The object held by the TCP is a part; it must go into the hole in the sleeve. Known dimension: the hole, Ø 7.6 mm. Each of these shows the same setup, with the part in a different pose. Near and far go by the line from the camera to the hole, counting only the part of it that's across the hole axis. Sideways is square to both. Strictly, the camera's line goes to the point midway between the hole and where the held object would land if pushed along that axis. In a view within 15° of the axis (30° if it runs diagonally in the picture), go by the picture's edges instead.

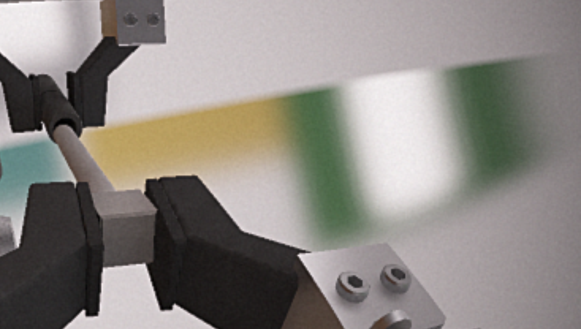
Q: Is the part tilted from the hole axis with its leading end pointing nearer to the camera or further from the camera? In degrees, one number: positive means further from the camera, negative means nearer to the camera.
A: 5

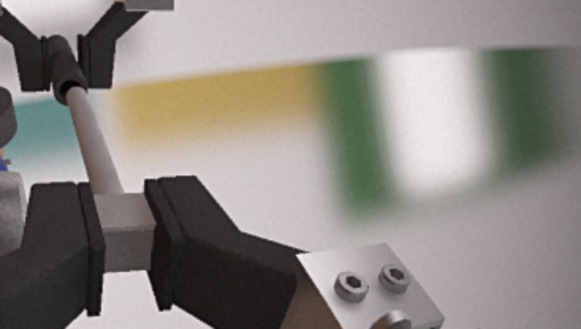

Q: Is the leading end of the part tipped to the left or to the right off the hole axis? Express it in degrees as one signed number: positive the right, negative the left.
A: 0

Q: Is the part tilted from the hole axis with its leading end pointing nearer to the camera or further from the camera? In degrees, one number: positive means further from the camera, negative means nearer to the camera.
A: 0

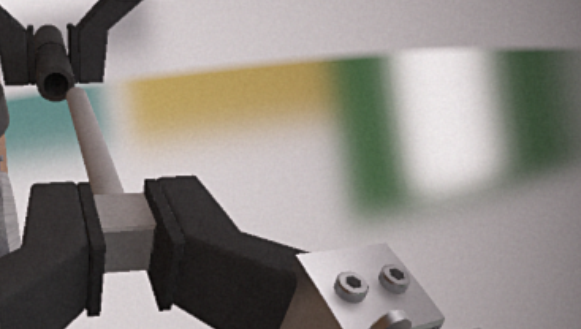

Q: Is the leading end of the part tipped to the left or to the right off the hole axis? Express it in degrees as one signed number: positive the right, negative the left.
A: -2

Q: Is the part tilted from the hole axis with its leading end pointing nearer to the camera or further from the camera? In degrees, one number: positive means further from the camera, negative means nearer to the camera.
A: 1

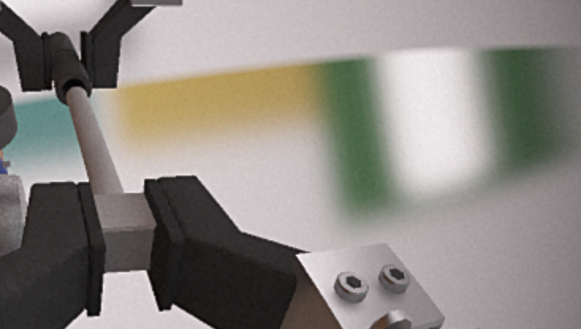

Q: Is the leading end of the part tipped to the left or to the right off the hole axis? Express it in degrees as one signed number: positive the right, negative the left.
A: 0

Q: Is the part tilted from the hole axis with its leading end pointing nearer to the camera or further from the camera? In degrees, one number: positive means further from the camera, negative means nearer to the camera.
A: 0
